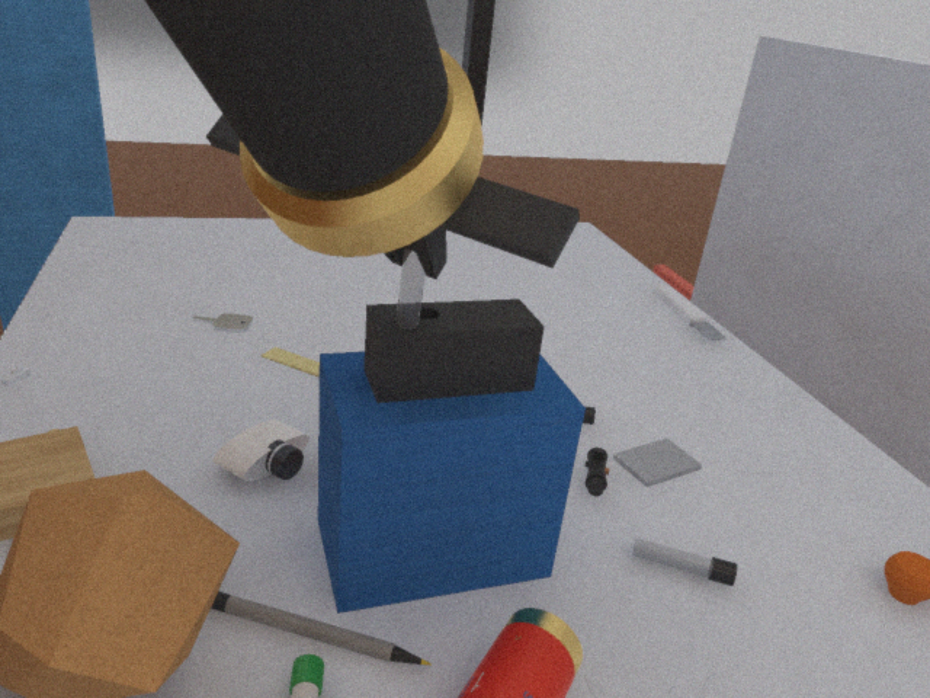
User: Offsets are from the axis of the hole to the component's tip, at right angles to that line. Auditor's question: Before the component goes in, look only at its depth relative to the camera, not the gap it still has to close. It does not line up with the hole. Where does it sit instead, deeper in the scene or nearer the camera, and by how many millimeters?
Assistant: Nearer the camera, 13.0 mm
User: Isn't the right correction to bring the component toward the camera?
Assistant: No
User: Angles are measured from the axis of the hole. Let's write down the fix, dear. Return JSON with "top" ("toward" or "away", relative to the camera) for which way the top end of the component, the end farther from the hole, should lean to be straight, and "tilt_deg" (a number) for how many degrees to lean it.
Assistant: {"top": "away", "tilt_deg": 13.7}
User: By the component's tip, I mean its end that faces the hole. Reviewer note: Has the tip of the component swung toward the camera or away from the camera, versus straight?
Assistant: The tip has swung 13.7° away from the camera.
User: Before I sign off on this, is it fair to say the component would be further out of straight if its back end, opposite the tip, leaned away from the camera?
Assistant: No
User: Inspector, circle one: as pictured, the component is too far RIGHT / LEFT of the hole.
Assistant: Left
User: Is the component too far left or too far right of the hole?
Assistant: left
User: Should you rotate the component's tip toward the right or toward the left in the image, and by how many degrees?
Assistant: Toward the right, 2.7°
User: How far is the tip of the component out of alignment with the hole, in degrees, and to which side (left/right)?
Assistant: 2.7 degrees, left
